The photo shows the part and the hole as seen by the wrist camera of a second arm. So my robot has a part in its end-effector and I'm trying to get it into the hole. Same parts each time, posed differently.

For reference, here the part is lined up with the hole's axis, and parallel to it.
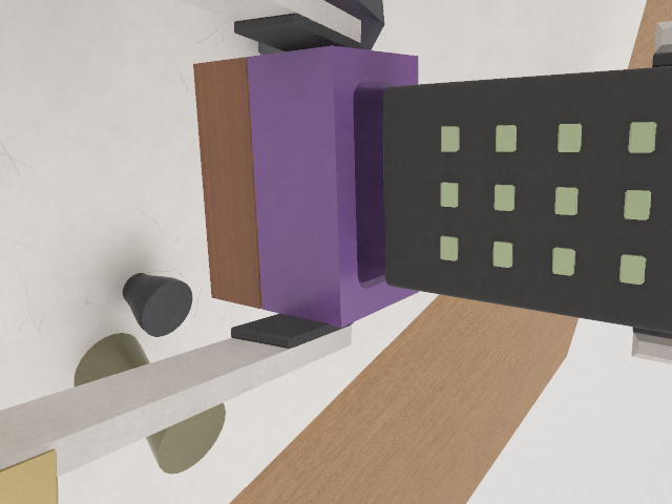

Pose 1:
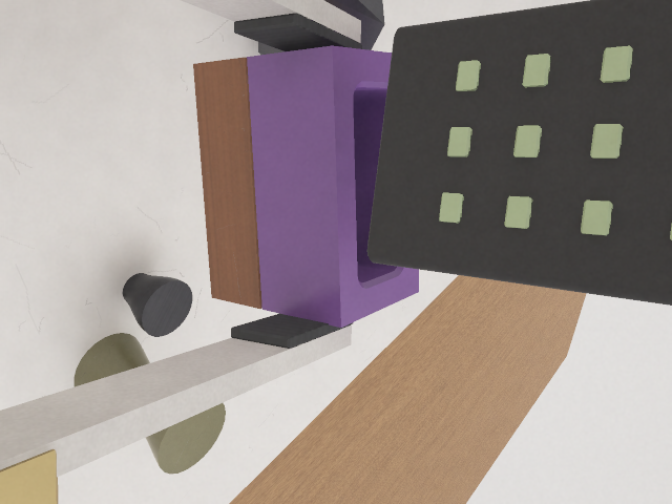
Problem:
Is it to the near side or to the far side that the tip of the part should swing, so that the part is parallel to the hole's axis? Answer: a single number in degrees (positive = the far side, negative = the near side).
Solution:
0.0
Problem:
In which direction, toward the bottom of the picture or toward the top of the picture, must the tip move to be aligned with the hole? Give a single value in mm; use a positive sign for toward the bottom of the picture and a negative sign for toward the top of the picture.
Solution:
7
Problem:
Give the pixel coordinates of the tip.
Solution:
(403, 152)
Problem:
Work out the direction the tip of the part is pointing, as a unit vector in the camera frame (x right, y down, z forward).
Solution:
[-0.78, -0.11, 0.61]

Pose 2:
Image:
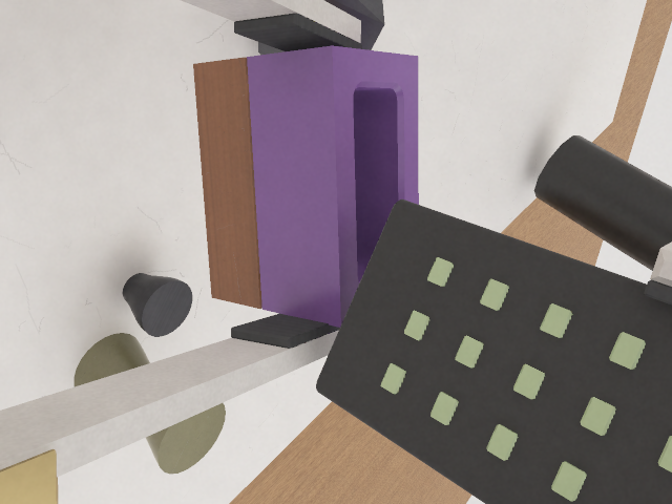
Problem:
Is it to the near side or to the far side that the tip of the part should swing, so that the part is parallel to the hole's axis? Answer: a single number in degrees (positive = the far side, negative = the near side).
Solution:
-1.5
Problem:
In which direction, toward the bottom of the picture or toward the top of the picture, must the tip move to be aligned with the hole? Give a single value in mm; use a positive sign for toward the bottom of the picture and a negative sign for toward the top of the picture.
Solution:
-27
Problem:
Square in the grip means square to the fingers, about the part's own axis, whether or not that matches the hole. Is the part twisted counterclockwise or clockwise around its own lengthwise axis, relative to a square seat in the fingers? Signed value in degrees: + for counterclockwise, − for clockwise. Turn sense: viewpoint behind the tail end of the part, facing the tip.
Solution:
-24.2
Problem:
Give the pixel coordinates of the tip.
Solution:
(375, 300)
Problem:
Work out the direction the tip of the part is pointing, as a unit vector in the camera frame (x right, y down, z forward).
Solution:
[-0.72, -0.33, 0.61]

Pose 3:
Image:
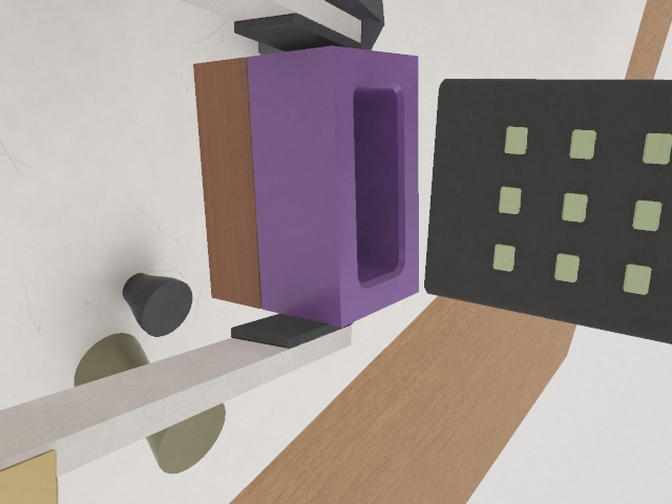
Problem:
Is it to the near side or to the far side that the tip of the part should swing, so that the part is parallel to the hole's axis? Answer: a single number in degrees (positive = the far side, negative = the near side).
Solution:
5.6
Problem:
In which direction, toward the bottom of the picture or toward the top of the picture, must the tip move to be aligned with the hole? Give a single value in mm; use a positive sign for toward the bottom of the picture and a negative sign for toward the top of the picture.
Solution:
0
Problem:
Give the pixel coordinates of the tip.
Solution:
(447, 187)
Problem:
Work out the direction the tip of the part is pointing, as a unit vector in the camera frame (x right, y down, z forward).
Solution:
[-0.84, -0.15, 0.52]
